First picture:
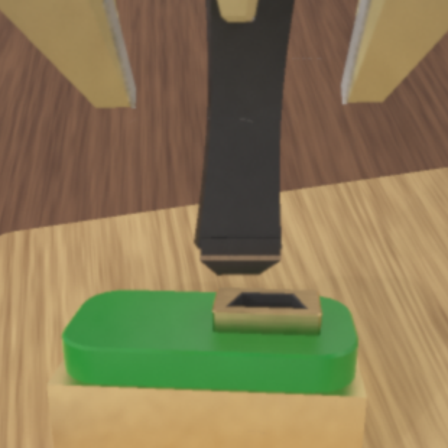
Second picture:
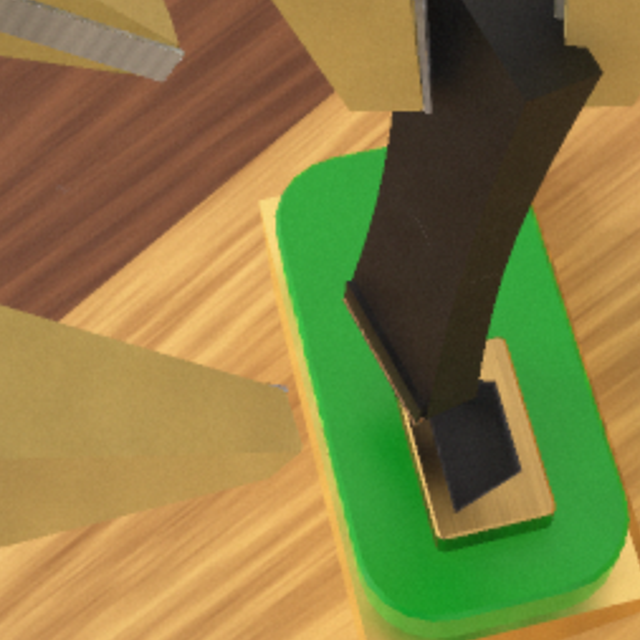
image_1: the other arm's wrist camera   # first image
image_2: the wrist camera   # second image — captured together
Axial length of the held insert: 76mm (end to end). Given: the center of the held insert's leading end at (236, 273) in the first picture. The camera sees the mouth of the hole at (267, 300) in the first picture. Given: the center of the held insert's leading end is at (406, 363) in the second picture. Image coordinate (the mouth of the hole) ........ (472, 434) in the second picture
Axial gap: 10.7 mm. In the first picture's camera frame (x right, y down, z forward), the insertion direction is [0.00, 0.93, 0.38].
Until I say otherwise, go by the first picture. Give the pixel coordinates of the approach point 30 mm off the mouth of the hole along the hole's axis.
(270, 194)

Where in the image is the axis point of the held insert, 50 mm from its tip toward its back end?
(246, 72)

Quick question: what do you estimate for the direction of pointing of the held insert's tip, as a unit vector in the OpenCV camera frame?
[-0.04, 0.96, 0.27]

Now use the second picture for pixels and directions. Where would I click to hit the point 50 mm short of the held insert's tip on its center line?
(458, 160)

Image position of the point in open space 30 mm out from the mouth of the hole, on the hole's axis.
(481, 341)

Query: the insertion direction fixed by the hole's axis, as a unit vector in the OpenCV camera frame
[-0.04, 0.34, 0.94]

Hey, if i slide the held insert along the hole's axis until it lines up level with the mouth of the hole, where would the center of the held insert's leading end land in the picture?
(407, 395)

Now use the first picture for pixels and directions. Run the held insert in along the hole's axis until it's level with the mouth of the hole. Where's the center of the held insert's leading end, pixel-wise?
(235, 310)

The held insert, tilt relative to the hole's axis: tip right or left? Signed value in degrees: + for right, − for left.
-2

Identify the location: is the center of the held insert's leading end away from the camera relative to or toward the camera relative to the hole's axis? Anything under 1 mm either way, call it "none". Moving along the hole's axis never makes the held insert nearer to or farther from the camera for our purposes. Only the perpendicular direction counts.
toward

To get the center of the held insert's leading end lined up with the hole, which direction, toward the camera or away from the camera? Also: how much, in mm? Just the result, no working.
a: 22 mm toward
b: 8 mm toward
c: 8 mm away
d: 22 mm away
c

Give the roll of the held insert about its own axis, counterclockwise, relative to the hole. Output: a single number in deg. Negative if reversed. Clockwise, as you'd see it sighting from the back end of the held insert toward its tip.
14

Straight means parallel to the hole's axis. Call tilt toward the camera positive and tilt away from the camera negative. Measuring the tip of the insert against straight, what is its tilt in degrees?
+6°

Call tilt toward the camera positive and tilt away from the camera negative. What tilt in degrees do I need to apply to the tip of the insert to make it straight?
-6°

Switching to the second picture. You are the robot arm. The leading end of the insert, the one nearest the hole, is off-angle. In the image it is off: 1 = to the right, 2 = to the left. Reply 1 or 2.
2
